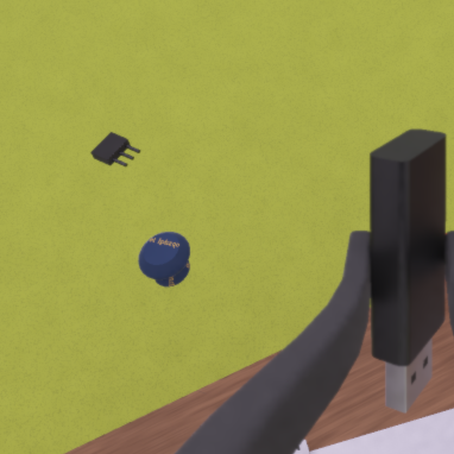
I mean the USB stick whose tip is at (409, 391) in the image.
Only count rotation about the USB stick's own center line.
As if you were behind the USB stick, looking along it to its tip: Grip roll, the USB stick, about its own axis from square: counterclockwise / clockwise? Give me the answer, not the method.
clockwise
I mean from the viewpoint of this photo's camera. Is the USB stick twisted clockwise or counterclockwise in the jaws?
clockwise
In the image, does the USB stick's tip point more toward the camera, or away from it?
away
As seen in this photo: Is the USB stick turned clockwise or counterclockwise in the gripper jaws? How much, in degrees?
clockwise, 27°
